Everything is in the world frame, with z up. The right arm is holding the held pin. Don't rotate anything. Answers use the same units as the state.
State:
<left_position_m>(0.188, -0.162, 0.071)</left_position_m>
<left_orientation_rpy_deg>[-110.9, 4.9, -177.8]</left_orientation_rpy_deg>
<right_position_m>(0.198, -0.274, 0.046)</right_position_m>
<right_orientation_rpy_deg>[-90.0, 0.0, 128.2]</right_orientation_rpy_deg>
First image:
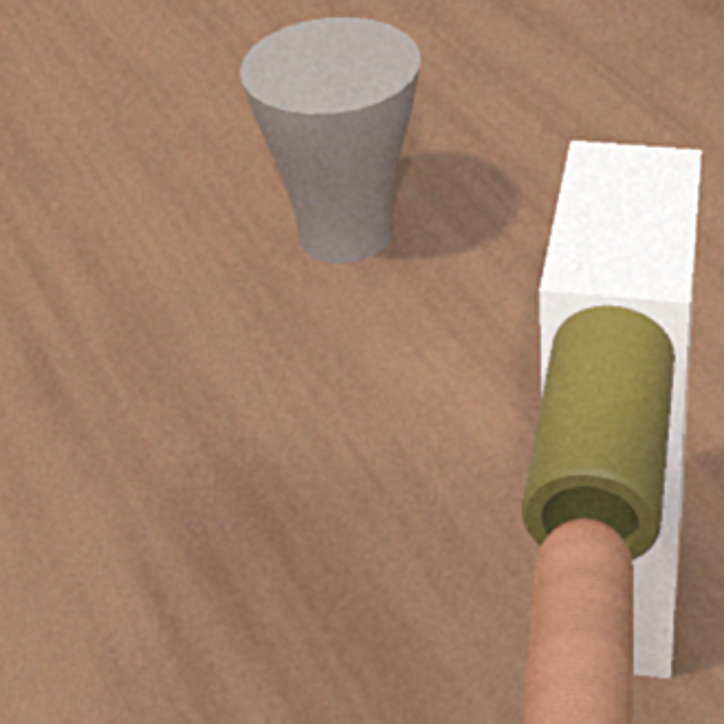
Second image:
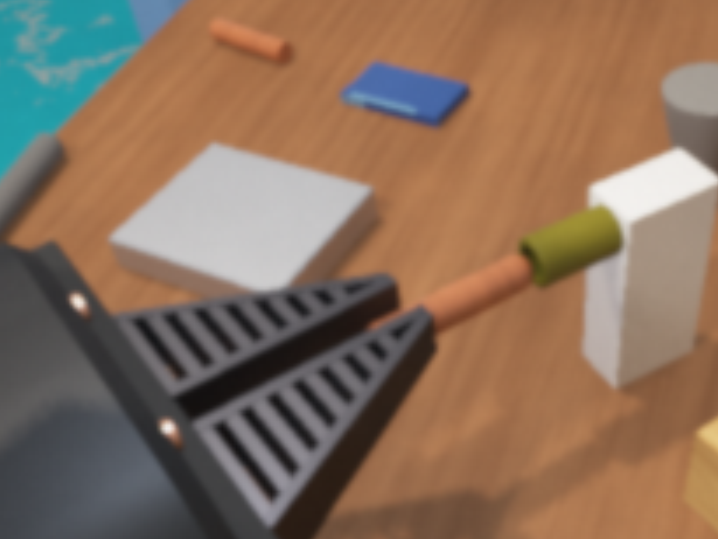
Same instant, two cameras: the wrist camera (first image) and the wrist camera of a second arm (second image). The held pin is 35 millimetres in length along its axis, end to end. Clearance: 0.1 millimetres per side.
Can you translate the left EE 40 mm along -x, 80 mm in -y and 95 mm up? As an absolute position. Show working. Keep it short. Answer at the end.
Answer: Now at (0.188, -0.162, 0.071)
Move by (-0.040, -0.080, 0.095)
x: 0.188 - 0.040 = 0.148
y: -0.162 - 0.080 = -0.242
z: 0.071 + 0.095 = 0.166
So: (0.148, -0.242, 0.166)
